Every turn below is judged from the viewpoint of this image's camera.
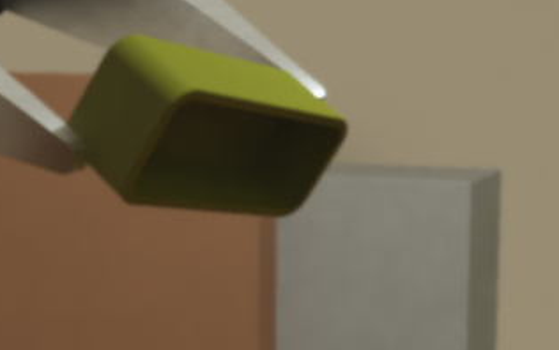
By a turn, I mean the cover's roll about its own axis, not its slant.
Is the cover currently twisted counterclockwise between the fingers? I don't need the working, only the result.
no
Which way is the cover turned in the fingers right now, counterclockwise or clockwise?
clockwise
